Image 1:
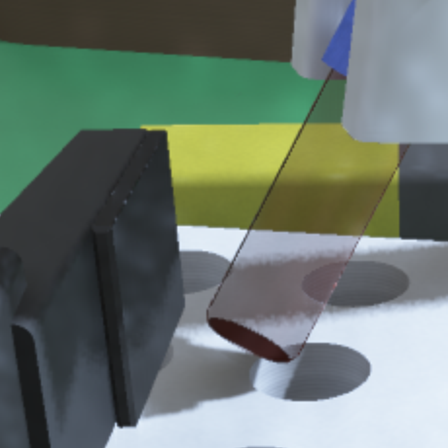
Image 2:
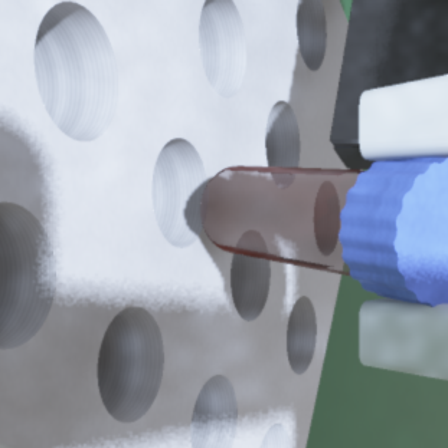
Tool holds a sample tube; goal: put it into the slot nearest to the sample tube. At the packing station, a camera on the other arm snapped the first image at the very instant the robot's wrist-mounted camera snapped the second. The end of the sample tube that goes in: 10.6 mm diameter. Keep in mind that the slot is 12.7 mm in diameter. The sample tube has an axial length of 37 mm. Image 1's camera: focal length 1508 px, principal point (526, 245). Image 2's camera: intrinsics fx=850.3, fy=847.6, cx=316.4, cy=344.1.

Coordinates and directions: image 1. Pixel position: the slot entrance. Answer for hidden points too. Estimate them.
(310, 370)

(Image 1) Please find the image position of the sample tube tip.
(249, 340)

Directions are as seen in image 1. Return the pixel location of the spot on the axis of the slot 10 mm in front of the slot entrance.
(305, 284)

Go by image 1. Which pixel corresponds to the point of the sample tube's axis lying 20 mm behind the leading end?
(338, 169)

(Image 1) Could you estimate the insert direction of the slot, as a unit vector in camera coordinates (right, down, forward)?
[-0.01, 0.91, 0.41]

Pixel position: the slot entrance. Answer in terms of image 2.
(181, 193)

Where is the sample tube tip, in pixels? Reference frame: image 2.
(234, 209)

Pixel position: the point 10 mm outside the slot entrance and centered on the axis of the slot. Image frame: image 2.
(259, 193)

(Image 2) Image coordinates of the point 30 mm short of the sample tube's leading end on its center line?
(399, 228)

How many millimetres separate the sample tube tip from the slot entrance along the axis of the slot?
3.9 mm

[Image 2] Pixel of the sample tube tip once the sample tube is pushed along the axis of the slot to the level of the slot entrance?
(206, 209)

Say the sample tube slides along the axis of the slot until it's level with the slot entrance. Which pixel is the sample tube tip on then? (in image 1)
(251, 373)

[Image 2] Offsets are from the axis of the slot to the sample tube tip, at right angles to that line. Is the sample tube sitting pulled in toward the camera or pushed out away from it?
Pushed out away from the camera, 5.8 mm.

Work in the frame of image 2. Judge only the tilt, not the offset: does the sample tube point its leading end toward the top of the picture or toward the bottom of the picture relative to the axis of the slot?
up

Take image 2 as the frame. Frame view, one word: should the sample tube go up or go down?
up

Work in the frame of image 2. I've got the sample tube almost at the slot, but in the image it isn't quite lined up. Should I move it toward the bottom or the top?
top

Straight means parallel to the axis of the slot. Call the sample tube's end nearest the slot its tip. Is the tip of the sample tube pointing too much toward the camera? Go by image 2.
No

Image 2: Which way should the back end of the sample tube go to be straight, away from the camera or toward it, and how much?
Away from the camera, 32 degrees.

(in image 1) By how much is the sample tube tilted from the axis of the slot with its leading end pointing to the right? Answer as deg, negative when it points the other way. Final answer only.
-30
